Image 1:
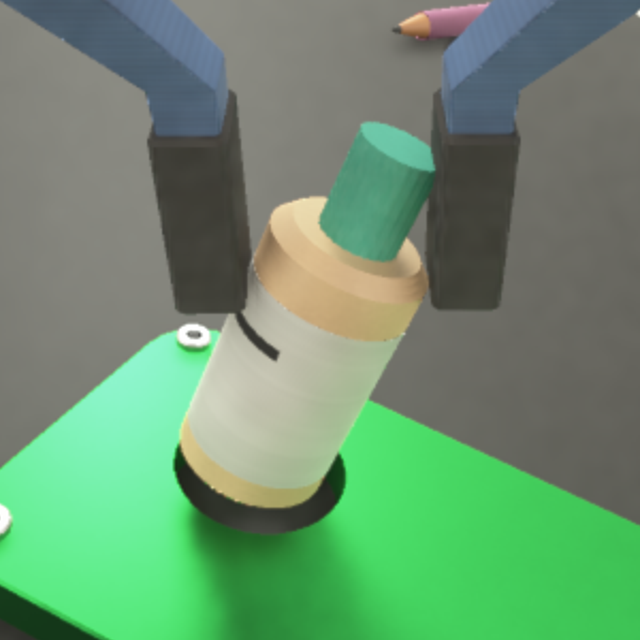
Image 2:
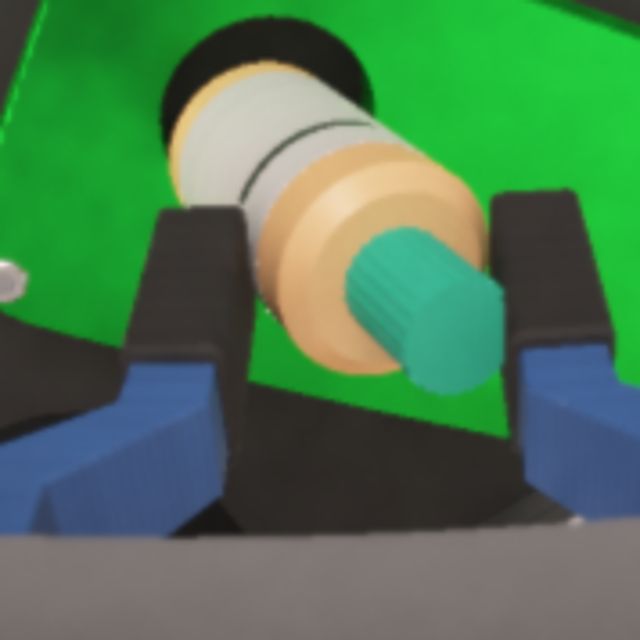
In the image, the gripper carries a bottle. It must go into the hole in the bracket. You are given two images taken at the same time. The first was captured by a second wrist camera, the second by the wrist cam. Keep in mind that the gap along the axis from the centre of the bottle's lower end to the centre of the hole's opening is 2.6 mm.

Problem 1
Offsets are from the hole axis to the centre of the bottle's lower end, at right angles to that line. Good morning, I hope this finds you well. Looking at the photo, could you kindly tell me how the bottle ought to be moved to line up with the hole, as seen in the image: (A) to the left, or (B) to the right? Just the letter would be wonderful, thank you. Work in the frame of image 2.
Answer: B
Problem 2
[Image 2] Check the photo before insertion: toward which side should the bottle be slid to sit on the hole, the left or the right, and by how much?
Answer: The right, 2.5 mm
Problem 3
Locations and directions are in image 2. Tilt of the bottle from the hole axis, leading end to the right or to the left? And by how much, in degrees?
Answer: left, 13.1°
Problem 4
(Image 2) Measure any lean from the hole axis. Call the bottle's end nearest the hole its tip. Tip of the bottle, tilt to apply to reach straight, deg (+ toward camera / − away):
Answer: 1.9°
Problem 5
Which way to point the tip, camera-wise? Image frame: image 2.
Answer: Toward the camera.
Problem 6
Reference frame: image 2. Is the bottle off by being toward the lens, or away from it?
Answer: Away from the lens, 1.6 mm.
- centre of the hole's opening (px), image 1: (261, 466)
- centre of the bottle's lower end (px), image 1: (247, 462)
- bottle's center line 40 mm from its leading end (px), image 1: (367, 217)
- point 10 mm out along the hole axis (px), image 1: (271, 414)
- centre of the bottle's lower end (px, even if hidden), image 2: (253, 147)
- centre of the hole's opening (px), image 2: (268, 118)
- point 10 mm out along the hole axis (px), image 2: (280, 156)
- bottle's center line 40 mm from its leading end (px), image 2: (410, 292)
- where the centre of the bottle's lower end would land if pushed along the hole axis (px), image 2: (250, 138)
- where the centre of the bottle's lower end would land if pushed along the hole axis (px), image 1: (245, 475)
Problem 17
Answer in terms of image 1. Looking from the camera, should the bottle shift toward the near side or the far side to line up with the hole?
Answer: Far side
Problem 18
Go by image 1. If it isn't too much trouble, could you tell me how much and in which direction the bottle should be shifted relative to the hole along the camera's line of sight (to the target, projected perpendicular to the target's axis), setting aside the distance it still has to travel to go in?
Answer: 2.2 mm away from the camera
